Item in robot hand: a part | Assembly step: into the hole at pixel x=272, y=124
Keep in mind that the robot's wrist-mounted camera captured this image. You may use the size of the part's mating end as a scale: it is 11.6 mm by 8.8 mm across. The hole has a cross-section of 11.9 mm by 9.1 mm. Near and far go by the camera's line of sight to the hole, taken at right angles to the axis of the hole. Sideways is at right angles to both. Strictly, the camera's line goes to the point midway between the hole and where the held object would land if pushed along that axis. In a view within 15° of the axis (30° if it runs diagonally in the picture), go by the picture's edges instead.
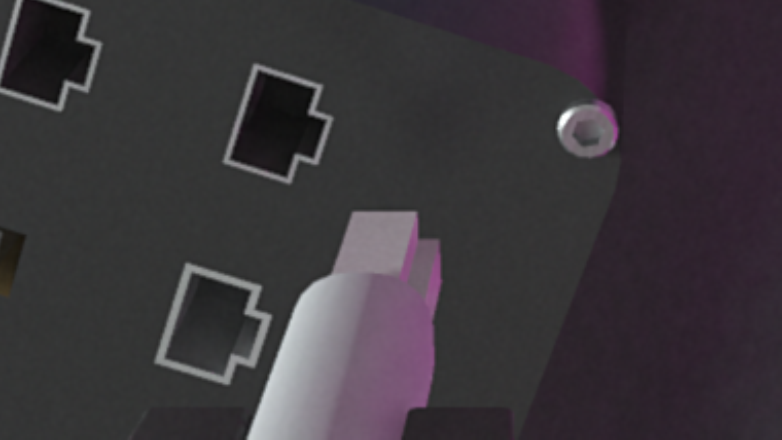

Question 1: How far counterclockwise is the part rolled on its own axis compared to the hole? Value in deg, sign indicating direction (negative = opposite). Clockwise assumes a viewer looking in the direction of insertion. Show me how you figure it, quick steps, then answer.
Across its leading end, its midline runs from (346, 259) to (429, 259)
Matched to the hole, that would run from (347, 247) to (428, 272)
So it's rolled about 20° counterclockwise
Answer: 20
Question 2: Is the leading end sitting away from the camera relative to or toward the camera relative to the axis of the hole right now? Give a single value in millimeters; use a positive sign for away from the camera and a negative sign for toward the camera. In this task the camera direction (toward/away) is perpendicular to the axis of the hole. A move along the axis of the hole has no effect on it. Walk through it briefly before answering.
Leading end at (388, 259), hole at (272, 124)
Gap along the axis ≈ 16.7 mm
Pushed straight in, it lands at (409, 184)
Its miss has a component of 11.2 px away from the camera
Scale that way ≈ 7.93 px/mm
Offset = 11.2 / 7.93 = 1.4 mm
Answer: 1.4
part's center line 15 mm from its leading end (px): (365, 339)
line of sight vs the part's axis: 31°
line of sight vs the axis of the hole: 28°
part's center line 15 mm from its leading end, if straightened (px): (365, 339)
